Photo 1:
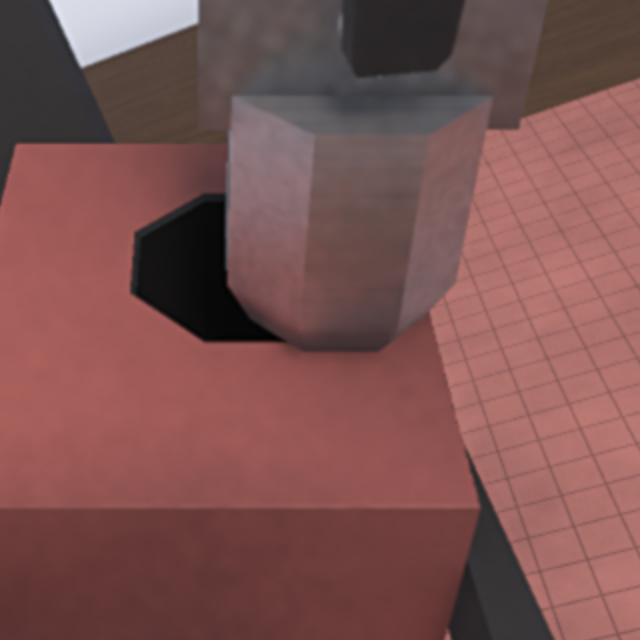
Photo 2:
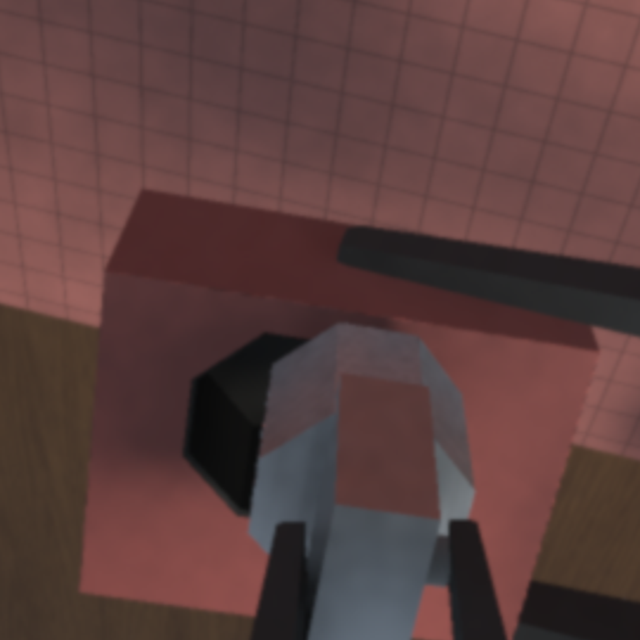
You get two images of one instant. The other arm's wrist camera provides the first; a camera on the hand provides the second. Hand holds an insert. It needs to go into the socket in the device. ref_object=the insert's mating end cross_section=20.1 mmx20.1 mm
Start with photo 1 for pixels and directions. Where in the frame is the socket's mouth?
[254, 261]
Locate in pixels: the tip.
[332, 296]
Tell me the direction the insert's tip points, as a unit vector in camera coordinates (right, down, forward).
[0.00, 0.76, 0.65]
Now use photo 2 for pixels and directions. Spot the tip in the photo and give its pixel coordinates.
[361, 391]
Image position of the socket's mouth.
[294, 434]
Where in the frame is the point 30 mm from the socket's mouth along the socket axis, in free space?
[278, 602]
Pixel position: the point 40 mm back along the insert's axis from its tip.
[359, 628]
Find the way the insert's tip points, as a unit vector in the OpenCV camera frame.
[-0.01, -0.51, 0.86]
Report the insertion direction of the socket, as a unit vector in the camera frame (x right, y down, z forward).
[-0.01, -0.51, 0.86]
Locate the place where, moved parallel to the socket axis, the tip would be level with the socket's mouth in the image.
[361, 388]
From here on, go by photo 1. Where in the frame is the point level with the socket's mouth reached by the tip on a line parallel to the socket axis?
[332, 302]
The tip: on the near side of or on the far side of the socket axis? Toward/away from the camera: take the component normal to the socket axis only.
Near side
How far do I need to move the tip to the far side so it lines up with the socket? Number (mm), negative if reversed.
+6
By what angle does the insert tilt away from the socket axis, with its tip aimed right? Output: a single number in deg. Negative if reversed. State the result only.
0
